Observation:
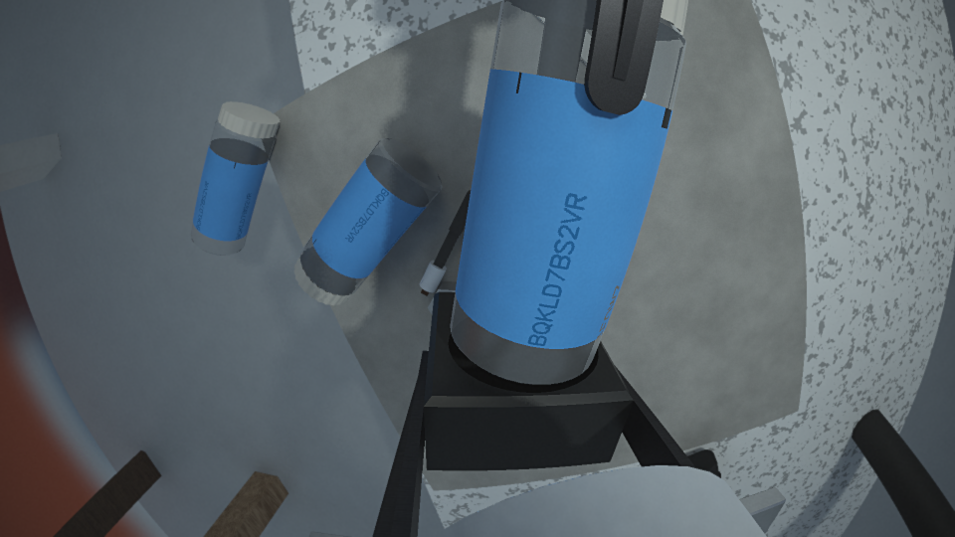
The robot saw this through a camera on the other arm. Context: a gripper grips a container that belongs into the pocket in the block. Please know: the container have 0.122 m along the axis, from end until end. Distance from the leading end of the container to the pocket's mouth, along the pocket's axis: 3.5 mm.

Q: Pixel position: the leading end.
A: [522, 337]
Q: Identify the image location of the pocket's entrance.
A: [524, 343]
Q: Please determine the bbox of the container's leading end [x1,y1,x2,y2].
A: [455, 300, 586, 384]
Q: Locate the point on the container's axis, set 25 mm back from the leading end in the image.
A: [538, 278]
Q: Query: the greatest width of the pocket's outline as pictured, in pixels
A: 151
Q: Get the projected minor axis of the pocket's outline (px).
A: 83
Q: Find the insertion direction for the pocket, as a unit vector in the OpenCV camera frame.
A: [-0.04, 0.92, 0.38]
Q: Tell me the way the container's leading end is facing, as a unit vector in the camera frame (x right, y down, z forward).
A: [-0.15, 0.88, 0.45]
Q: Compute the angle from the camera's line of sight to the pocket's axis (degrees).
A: 57
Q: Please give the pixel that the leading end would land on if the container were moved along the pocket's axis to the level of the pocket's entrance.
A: [521, 345]
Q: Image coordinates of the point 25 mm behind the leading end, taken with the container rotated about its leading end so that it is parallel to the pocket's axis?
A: [529, 275]
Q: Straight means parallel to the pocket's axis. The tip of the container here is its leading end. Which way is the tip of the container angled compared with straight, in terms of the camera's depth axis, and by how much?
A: Away from the camera, 3°
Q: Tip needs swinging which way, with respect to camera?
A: Toward the camera.
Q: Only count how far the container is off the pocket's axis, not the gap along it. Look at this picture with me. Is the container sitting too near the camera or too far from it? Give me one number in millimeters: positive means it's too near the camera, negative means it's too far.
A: +1.3 mm
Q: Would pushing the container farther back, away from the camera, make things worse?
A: No
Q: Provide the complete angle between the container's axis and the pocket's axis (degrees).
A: 8
